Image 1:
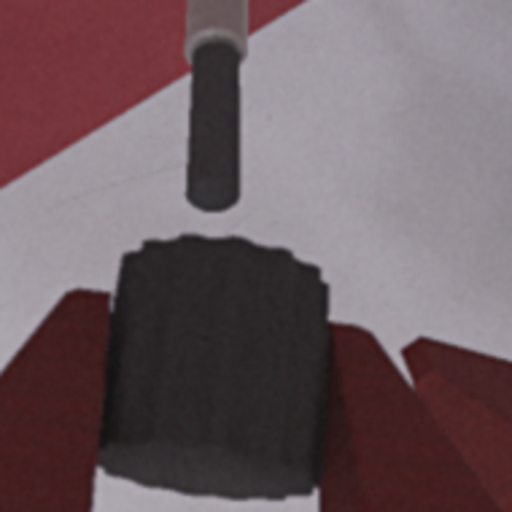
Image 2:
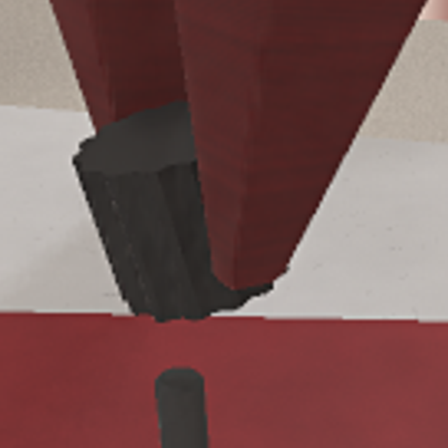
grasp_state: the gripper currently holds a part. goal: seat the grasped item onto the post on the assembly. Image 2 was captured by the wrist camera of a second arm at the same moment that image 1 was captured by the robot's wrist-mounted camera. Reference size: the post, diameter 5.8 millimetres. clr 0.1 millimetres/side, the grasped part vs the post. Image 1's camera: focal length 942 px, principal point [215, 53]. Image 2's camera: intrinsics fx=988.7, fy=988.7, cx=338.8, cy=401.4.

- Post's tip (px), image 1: [212, 200]
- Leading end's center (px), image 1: [223, 279]
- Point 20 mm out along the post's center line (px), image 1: [208, 385]
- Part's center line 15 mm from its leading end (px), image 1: [204, 453]
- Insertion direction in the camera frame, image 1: [0.02, -0.70, 0.72]
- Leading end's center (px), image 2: [206, 275]
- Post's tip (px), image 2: [178, 376]
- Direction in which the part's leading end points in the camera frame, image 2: [0.18, 0.79, 0.59]
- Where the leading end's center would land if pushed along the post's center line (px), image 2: [213, 367]
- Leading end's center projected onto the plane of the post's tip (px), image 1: [225, 175]
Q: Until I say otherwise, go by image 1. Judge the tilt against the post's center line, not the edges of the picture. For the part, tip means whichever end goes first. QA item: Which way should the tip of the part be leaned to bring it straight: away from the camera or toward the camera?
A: The tip should be leaned 10° away from the camera.
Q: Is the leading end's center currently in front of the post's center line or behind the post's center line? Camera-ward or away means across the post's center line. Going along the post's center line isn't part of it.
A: In front
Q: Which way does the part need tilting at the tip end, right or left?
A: Left
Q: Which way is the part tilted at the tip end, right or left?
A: Right
